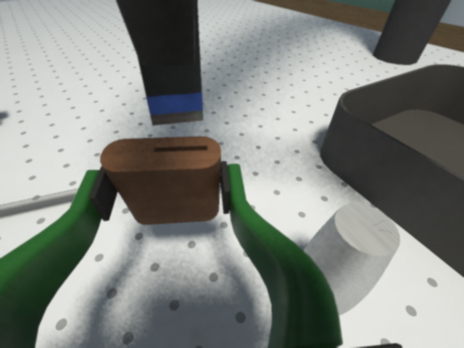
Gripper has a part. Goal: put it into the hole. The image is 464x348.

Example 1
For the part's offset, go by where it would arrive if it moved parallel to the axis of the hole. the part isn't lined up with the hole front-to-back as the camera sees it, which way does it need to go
forward, toward the camera

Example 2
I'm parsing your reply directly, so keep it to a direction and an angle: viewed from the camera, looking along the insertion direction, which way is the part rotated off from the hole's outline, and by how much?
counterclockwise 8°

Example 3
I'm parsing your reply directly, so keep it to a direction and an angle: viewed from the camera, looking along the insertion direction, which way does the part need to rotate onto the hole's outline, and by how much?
clockwise 8°

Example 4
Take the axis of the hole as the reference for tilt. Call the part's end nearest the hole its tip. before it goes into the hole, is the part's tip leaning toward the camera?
yes

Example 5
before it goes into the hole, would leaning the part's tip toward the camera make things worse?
yes

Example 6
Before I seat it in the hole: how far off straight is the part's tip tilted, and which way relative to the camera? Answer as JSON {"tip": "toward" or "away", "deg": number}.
{"tip": "toward", "deg": 10}

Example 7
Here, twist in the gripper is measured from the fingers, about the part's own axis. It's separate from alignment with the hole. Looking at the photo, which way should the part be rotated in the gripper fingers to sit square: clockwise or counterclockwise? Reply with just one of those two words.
clockwise

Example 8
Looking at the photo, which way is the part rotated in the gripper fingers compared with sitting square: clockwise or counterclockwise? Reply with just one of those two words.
counterclockwise

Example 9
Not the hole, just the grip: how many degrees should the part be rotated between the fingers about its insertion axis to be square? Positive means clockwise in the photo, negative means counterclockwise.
11°
